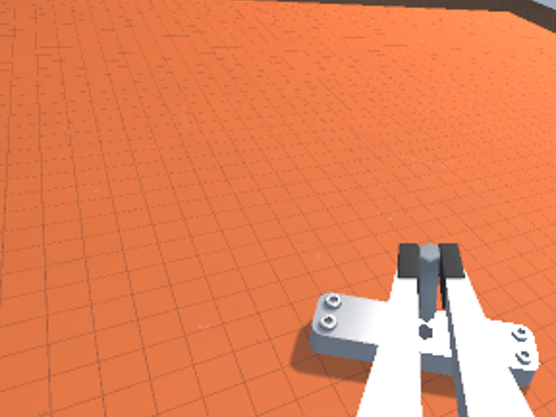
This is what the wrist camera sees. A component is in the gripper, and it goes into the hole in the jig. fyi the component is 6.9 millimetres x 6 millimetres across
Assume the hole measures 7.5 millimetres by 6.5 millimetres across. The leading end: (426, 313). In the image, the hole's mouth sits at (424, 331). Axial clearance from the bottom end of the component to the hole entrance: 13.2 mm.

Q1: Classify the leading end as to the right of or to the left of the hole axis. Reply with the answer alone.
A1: Left
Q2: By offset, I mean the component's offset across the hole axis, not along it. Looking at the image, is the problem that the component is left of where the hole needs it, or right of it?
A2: It's left of it.
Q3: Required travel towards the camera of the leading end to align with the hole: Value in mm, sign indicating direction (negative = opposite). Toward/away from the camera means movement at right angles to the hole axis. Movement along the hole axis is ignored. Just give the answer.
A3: -4.4
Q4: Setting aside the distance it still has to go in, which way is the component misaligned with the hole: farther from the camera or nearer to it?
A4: Nearer
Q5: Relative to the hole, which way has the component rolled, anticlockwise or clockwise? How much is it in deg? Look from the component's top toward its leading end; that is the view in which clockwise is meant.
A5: Unclear from this view: probably between 23° clockwise and 8° anticlockwise. I'd look again from closer, or from another side.
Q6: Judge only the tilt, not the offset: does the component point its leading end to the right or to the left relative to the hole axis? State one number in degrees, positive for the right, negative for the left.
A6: 6
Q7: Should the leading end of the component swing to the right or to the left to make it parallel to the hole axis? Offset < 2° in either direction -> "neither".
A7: Left
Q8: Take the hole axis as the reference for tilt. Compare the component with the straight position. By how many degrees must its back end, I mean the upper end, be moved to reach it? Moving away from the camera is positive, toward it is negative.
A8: +18°
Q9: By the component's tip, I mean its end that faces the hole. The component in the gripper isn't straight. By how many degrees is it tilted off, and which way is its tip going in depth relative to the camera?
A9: 18°, tip away from the camera
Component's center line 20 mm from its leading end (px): (427, 282)
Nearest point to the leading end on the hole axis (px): (432, 305)
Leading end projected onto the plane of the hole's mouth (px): (418, 340)
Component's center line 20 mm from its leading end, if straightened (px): (439, 269)
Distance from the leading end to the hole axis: 4.5 mm
